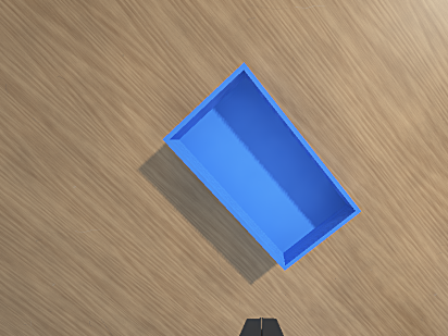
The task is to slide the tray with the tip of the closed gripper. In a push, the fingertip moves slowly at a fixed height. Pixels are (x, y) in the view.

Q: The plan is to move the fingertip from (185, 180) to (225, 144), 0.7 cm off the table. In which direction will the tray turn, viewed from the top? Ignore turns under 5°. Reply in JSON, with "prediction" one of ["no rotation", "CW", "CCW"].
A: {"prediction": "CW"}
